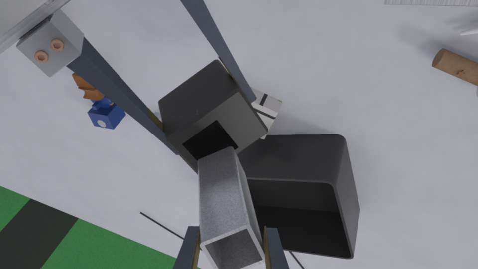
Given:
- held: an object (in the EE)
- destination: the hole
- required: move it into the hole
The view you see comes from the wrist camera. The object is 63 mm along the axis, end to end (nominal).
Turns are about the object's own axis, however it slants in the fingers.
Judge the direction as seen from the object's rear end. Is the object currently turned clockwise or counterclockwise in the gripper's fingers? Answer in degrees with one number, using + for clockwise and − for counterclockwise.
-23.6
